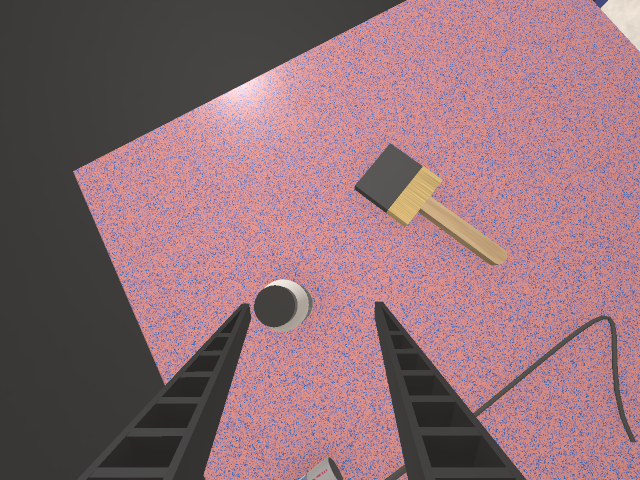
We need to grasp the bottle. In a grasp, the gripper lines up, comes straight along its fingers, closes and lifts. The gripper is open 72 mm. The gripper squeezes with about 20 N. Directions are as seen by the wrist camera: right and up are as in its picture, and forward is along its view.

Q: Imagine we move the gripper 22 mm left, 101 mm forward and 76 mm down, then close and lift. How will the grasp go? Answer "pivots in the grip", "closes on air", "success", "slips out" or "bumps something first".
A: closes on air

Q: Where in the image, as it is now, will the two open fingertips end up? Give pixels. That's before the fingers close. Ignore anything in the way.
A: [250, 369] and [330, 368]

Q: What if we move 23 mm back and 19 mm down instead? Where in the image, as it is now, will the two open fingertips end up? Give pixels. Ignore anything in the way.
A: [240, 358] and [382, 357]

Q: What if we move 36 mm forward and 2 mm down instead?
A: [261, 301] and [365, 299]

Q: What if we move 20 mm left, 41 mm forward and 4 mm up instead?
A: [234, 292] and [335, 290]

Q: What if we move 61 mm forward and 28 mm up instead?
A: [267, 256] and [359, 255]

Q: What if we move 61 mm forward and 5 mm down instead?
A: [268, 299] and [360, 297]

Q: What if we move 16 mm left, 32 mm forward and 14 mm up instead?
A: [237, 279] and [342, 277]

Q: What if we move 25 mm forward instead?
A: [258, 302] and [367, 300]

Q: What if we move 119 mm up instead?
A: [250, 105] and [374, 101]
